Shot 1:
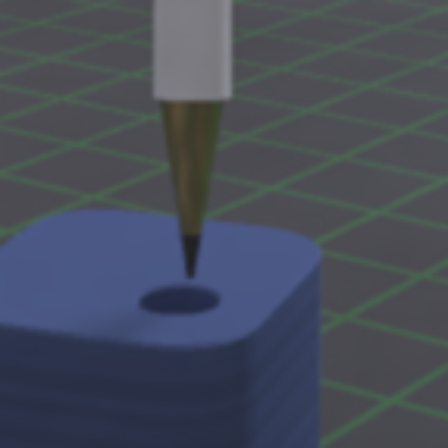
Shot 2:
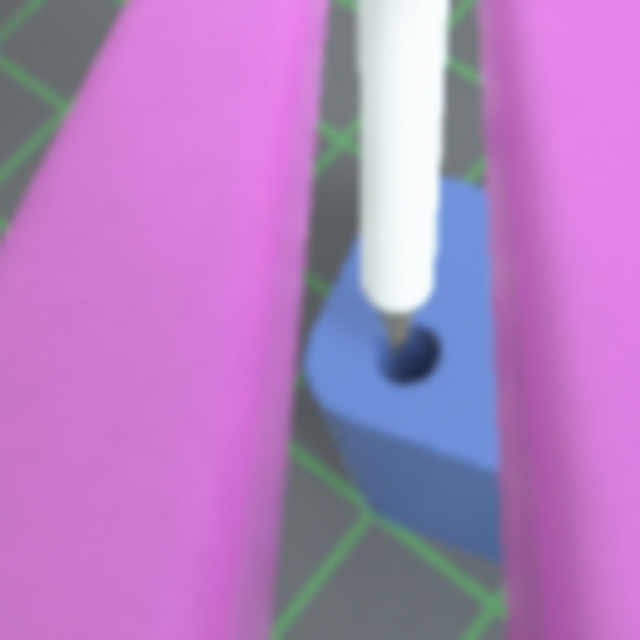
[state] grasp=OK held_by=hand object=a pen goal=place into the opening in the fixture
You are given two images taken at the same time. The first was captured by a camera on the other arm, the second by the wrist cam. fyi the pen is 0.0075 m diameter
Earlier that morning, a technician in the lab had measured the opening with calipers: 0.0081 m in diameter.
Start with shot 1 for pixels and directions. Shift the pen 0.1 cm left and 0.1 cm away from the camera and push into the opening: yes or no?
No. Tilt the pen's top 10 deg towards the camera, pivoting on its bottom. Then make that move, and push it straight in.
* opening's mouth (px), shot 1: (178, 299)
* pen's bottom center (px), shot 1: (190, 278)
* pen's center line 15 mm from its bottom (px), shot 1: (191, 125)
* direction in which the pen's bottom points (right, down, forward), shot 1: [-0.01, 1.00, 0.01]
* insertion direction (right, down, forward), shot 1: [-0.01, 0.98, 0.18]
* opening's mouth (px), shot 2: (406, 352)
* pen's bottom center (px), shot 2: (395, 352)
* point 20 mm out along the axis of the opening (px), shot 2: (378, 269)
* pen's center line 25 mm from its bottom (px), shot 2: (397, 246)
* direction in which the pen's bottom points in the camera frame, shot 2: [-0.03, 0.65, 0.76]
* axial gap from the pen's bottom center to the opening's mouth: 0.3 cm
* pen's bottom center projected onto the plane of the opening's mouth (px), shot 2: (398, 362)
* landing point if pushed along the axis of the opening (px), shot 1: (190, 302)
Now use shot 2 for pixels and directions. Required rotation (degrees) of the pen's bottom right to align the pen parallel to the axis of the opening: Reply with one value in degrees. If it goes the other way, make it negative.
9
